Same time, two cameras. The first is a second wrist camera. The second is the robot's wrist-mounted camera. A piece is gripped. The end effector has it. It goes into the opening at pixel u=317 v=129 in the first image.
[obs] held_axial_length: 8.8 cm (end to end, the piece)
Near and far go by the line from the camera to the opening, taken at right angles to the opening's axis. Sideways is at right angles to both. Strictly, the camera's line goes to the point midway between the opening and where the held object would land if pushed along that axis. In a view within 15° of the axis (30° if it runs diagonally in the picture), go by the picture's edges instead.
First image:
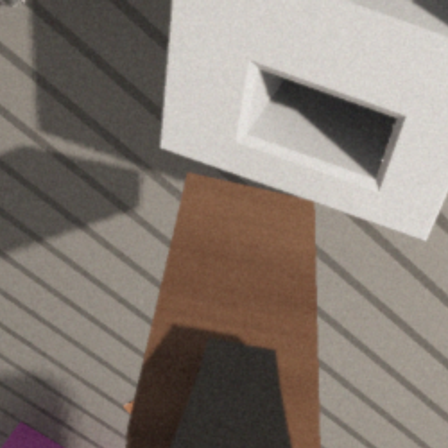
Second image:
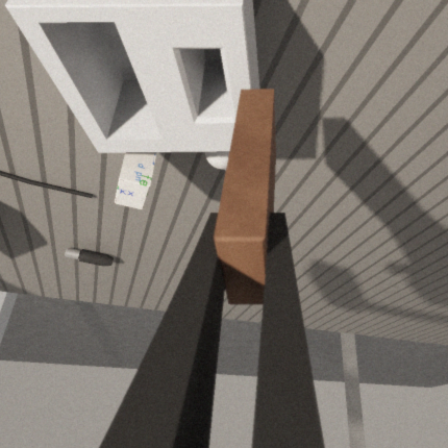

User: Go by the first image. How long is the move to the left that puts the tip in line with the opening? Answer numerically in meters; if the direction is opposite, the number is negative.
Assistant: -0.0057
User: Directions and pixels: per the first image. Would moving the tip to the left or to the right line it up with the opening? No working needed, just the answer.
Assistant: right
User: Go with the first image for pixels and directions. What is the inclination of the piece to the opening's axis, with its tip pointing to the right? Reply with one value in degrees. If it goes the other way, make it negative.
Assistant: -12
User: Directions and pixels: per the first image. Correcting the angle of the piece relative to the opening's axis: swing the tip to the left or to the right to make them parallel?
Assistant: right
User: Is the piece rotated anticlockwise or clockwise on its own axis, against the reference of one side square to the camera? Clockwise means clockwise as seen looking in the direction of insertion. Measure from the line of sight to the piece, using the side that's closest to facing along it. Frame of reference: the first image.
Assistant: clockwise
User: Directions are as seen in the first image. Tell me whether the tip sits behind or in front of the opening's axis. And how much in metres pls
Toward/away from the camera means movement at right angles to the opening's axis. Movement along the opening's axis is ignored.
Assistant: behind, 0.0249 m
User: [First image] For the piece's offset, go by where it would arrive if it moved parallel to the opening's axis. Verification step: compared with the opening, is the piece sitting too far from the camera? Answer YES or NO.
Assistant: YES
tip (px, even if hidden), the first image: [247, 209]
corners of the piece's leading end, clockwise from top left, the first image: [190, 174], [310, 201], [299, 241], [185, 217]
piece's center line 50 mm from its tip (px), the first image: [234, 331]
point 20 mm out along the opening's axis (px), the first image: [299, 164]
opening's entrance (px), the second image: [207, 89]
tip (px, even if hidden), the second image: [259, 123]
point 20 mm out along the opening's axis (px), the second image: [203, 121]
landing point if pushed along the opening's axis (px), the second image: [260, 109]
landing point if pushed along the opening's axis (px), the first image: [256, 193]
